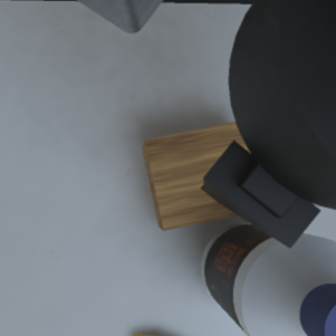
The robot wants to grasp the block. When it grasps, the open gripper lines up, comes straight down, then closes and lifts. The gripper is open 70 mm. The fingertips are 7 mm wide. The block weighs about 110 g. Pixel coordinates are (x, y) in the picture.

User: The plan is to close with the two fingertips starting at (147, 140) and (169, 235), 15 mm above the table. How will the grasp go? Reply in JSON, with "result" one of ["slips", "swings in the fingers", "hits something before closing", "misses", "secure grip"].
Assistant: {"result": "secure grip"}
